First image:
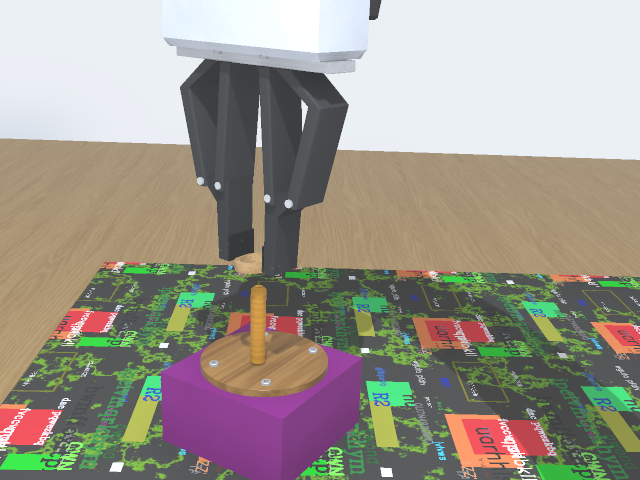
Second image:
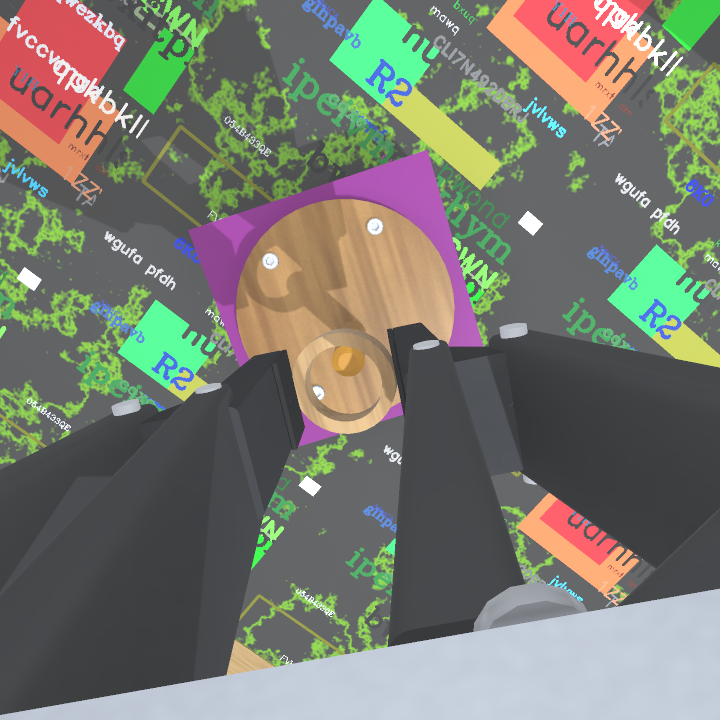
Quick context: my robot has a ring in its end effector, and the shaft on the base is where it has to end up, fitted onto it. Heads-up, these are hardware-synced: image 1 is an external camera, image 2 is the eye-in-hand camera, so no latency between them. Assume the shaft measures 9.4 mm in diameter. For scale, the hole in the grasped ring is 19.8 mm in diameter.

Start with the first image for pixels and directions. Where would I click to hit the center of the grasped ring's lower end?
(257, 267)
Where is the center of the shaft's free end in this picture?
(258, 286)
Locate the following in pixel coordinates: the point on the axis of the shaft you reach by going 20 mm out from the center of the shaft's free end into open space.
(259, 255)
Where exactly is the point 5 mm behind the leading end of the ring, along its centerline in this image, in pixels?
(256, 259)
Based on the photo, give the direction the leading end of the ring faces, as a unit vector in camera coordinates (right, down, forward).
[0.08, 0.97, 0.23]
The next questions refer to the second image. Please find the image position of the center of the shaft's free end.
(347, 362)
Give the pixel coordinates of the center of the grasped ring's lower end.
(347, 377)
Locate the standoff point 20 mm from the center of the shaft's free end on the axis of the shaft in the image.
(344, 379)
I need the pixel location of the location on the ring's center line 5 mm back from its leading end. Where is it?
(343, 383)
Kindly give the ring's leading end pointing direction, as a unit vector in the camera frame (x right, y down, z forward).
[0.14, -0.24, 0.96]
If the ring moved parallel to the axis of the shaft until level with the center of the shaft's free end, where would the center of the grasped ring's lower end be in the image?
(349, 367)
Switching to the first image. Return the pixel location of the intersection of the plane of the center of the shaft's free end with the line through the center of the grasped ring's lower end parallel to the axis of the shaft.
(256, 287)
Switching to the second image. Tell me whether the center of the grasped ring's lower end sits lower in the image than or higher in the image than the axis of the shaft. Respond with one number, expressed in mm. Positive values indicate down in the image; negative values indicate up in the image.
1.5
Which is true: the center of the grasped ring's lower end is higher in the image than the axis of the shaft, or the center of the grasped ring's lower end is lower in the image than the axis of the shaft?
Lower
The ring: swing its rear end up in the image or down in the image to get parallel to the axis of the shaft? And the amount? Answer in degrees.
Up, 2.3°
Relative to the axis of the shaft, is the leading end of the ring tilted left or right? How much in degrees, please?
Right, 7.8°
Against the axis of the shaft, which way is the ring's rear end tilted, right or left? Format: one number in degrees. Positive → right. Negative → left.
-7.8
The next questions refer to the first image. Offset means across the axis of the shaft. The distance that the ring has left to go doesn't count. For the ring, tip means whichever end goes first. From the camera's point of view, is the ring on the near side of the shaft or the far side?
The near side.
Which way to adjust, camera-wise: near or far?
Far.
